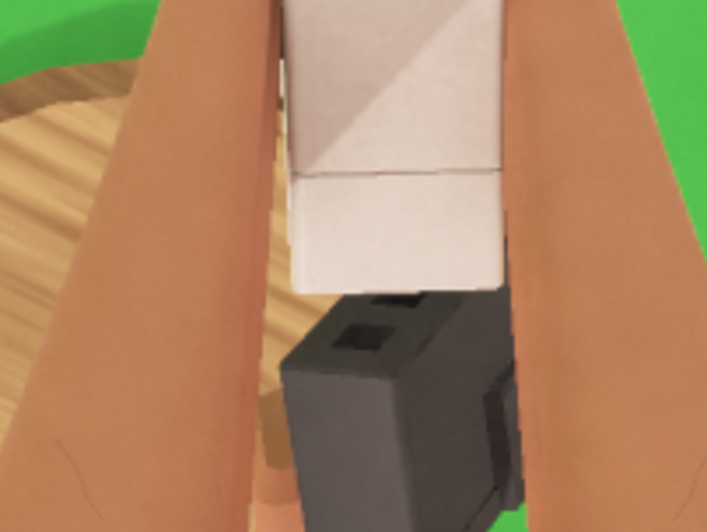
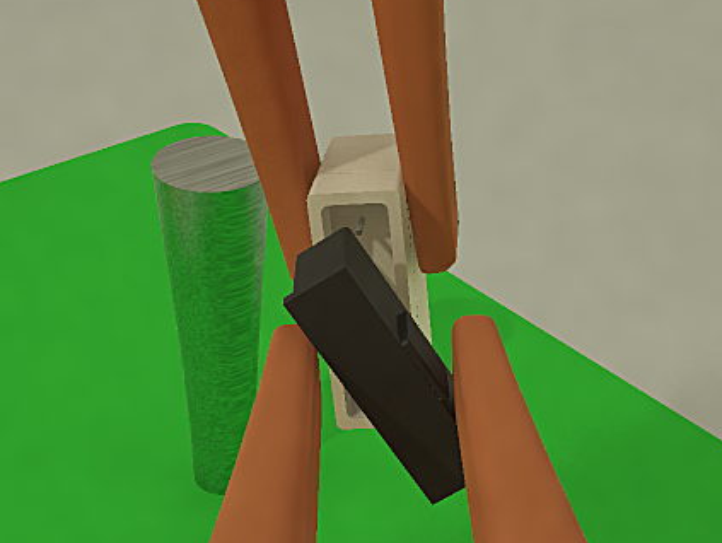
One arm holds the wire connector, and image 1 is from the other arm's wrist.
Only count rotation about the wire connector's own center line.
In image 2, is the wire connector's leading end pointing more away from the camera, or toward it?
Away

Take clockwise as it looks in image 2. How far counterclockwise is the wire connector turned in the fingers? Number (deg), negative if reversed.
30.0

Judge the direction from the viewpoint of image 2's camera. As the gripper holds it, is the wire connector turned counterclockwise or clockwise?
Counterclockwise

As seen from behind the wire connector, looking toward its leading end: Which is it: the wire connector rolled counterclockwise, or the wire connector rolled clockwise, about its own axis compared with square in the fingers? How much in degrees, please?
Counterclockwise, 30.0°

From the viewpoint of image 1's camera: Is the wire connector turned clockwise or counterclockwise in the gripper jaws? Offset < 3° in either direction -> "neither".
Clockwise
